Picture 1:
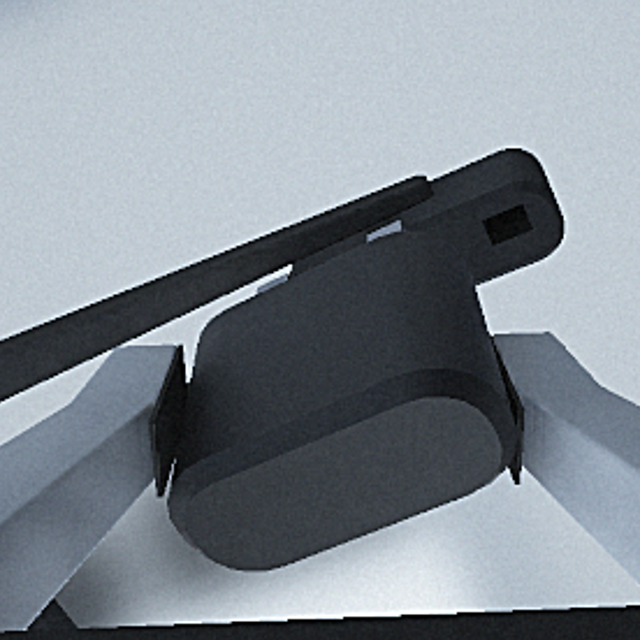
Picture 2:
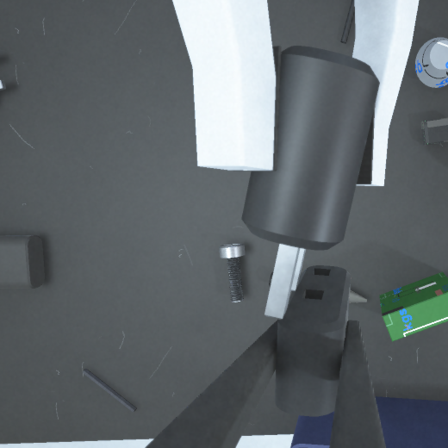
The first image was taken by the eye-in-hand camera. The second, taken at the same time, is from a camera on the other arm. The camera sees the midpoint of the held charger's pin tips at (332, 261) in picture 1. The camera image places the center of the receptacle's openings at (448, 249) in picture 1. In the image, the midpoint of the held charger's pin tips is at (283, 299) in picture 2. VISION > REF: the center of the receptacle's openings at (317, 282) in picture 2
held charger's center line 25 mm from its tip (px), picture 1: (334, 344)
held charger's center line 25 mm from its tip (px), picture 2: (304, 200)
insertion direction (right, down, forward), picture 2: [-0.06, 0.99, 0.16]
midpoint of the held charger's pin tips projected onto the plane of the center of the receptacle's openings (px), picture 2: (282, 302)
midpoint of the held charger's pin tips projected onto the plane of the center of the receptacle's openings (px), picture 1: (332, 259)

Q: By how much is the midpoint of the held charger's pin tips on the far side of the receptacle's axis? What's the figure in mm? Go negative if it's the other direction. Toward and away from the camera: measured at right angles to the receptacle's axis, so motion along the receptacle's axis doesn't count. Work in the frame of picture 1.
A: 3.6

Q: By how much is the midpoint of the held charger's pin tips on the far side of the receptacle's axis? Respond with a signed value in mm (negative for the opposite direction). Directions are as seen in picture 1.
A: 3.6

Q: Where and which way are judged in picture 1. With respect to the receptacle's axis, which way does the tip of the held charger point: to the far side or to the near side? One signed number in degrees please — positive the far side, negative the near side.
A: -7

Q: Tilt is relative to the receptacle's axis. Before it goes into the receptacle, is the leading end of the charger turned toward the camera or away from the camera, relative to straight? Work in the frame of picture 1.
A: toward

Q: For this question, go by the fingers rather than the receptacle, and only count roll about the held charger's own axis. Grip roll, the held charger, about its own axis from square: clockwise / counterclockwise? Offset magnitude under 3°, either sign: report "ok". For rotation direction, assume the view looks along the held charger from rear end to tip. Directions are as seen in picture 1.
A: counterclockwise
